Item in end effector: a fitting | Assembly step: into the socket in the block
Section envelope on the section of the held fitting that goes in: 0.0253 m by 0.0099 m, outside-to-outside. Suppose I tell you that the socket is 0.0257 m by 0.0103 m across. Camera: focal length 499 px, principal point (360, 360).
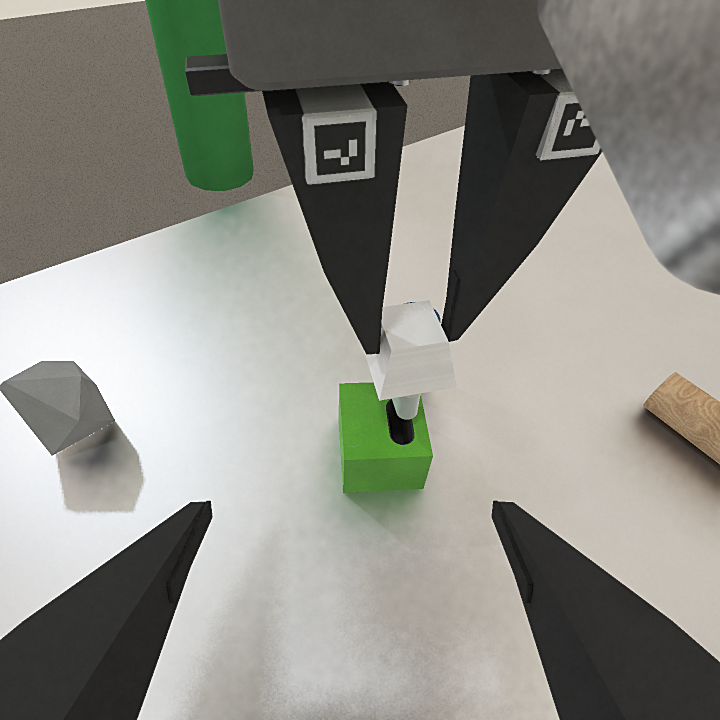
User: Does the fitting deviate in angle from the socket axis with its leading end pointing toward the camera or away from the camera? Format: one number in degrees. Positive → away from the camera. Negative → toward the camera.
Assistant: 1
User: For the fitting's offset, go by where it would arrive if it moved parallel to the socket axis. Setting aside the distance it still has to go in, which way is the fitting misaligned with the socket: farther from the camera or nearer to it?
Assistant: Farther
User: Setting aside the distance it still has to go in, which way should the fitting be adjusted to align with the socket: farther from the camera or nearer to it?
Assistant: Nearer
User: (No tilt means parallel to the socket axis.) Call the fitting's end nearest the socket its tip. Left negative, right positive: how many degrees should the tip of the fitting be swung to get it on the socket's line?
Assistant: -2°
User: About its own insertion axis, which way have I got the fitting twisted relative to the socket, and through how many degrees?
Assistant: Counterclockwise, through 8 degrees.
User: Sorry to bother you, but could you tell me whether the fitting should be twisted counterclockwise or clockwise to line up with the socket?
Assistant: Clockwise
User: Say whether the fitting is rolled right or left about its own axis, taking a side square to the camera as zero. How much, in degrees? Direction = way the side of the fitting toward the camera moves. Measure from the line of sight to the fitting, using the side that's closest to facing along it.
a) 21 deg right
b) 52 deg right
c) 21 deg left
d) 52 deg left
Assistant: a
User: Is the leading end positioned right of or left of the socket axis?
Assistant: left
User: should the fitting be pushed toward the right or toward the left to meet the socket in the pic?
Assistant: toward the right
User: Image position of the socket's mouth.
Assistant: (399, 420)
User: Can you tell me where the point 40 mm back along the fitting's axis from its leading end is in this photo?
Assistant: (409, 341)
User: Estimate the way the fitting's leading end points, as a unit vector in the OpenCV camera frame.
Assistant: [-0.01, 0.66, 0.75]
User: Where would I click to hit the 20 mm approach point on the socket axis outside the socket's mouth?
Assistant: (404, 395)
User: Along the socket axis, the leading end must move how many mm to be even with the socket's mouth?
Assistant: 10.1 mm
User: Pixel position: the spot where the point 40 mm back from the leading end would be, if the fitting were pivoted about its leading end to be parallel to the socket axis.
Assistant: (412, 340)
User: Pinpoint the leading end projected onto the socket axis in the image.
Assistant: (402, 408)
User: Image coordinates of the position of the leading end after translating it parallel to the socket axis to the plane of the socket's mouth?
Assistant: (399, 411)
